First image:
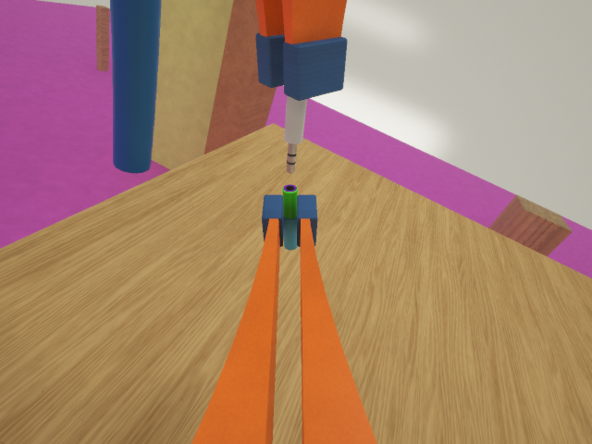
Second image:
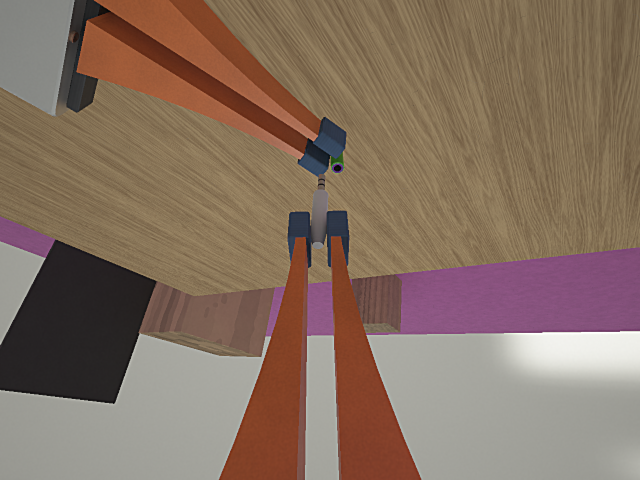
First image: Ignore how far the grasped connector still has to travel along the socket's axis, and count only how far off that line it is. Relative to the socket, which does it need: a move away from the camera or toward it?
away
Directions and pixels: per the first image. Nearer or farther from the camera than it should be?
nearer
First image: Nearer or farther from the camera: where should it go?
farther
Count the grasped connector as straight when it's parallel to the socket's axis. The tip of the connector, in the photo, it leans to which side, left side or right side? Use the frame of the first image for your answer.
left
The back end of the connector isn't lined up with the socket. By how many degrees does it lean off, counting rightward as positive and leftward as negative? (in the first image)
+5°
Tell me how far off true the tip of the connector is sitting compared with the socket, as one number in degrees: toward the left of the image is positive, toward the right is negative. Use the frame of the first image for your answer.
5°
